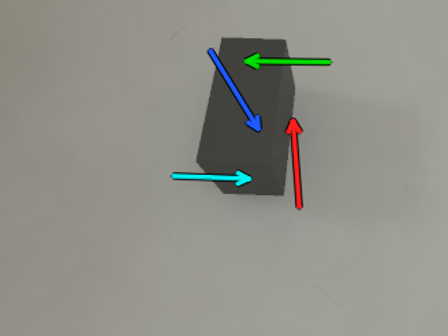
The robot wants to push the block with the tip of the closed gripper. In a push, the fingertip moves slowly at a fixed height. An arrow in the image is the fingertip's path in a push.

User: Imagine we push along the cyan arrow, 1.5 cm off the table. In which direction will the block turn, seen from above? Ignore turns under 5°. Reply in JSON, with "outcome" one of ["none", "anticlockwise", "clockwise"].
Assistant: {"outcome": "anticlockwise"}
